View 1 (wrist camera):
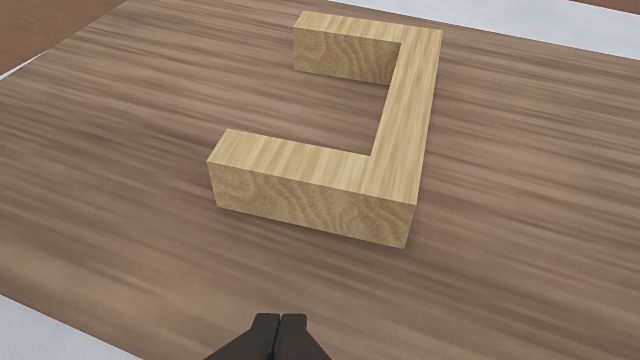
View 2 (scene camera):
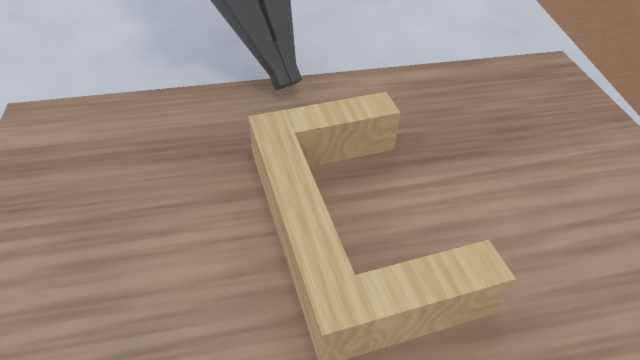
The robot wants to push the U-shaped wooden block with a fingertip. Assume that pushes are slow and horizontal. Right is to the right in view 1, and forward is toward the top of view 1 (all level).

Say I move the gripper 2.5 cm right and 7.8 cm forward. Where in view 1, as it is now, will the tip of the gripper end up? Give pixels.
[353, 152]

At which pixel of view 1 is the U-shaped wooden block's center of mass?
[365, 111]

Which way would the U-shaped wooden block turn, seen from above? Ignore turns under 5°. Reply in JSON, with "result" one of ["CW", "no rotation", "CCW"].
{"result": "no rotation"}

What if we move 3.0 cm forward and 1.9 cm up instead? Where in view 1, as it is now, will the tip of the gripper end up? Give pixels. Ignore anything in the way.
[283, 212]
